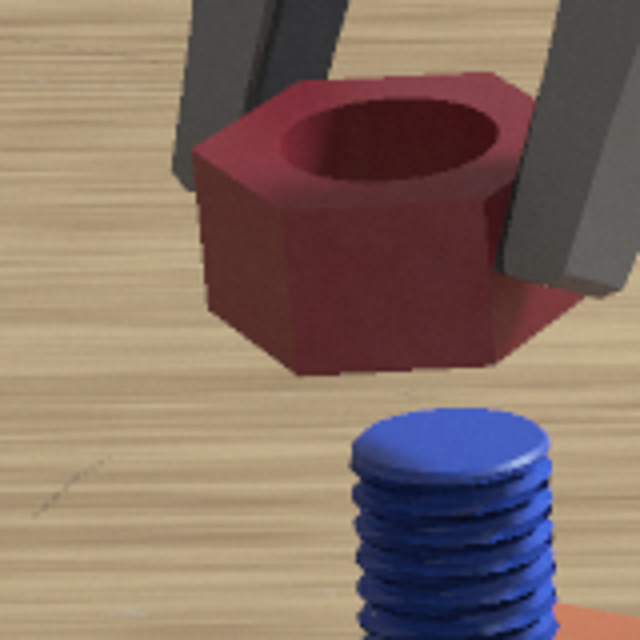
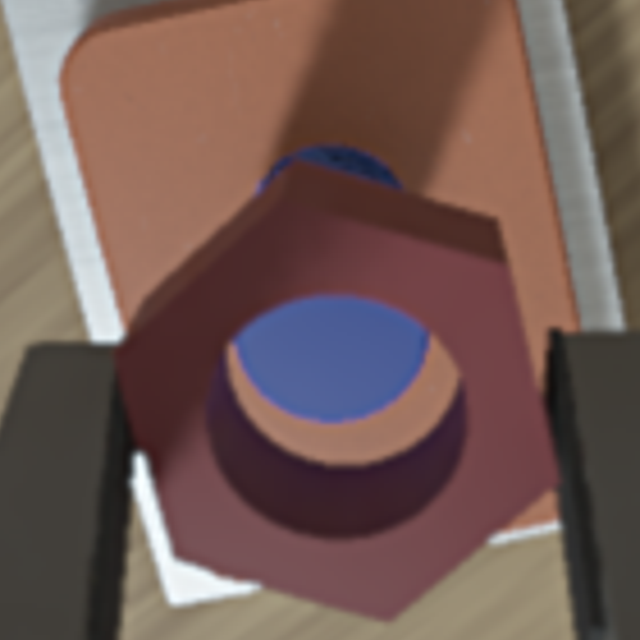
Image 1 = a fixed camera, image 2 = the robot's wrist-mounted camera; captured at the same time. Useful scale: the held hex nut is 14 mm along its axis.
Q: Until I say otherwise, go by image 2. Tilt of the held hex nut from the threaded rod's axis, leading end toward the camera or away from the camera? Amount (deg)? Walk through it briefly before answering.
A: Leading end at (344, 355)
10 mm back along its center line: (338, 402)
If it were straight, that would be at (346, 415)
The difference has a component of 12.2 px toward the camera
At about 13.81 px/mm, that's 12.2 / 13.81 = 0.9 mm
Its tail end leans asin(0.9 / 10) = 5° that way, so its leading end points away from the camera
Final answer: away, 5 degrees
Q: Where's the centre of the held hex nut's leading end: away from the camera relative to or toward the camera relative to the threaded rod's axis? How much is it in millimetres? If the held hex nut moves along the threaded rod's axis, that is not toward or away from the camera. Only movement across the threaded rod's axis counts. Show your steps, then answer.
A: Image 2: leading end at (344, 355), threaded rod at (332, 337)
Image 1: leading end at (402, 303), threaded rod at (450, 439)
Let g be the gap along the axis, d the offset away from image 2's camera, and s the offset to the right in image 2
s ≈ 0.9 mm
In image 2 it looks 1.3 mm out along the axis: 0.38 g + 0.92 d - 0.01 s = 1.3
In image 1 it looks 10.6 mm out along the axis: 0.94 g + 0.24 d + 0.24 s = 10.6
Solving: g = 11.9 mm, d = -3.5 mm
Final answer: toward, 3.5 mm
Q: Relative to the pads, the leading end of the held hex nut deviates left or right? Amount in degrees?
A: right, 3 degrees
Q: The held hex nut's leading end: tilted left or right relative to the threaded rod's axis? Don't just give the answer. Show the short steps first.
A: Leading end at (344, 355)
10 mm back along its center line: (338, 402)
If it were straight, that would be at (346, 415)
The difference has a component of 7.0 px left
At about 15.37 px/mm, that's 7.0 / 15.37 = 0.5 mm
Its tail end leans asin(0.5 / 10) = 3° that way, so its leading end points right
Final answer: right
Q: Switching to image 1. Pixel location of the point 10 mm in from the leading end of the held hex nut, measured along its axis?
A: (392, 182)
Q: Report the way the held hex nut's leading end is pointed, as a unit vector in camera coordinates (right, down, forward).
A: [0.02, 0.91, 0.41]
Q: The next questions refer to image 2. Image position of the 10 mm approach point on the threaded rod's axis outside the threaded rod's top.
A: (332, 389)
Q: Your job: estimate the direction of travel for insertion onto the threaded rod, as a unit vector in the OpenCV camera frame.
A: [-0.01, -0.12, 0.99]
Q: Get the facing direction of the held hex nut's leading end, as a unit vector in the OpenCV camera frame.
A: [0.04, -0.03, 1.00]
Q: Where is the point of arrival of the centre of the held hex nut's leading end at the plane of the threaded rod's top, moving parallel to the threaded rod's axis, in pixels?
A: (342, 296)
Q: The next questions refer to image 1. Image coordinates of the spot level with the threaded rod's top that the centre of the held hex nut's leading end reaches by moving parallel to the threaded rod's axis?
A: (409, 449)
